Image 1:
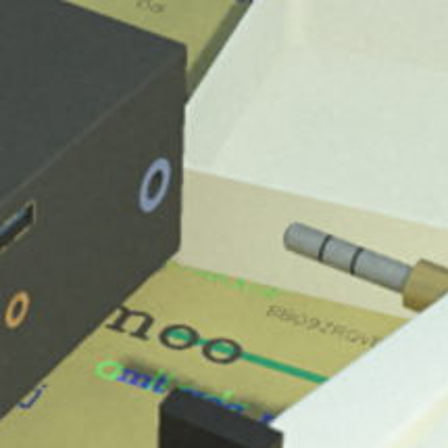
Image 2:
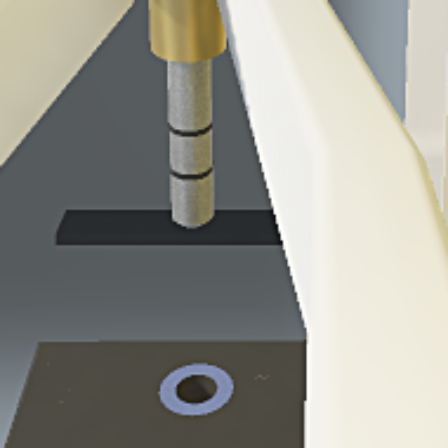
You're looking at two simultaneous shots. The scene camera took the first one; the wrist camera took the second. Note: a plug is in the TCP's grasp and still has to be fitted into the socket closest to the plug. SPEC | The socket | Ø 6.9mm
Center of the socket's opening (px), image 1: (154, 185)
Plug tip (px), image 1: (288, 234)
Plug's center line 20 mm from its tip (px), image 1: (371, 266)
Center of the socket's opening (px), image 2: (196, 389)
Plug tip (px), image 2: (192, 219)
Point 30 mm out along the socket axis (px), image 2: (192, 236)
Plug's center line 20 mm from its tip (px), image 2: (190, 105)
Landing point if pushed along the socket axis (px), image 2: (196, 386)
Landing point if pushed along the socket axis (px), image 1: (156, 183)
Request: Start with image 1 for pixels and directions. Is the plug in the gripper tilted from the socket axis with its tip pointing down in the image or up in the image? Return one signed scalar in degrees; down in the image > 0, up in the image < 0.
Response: 0
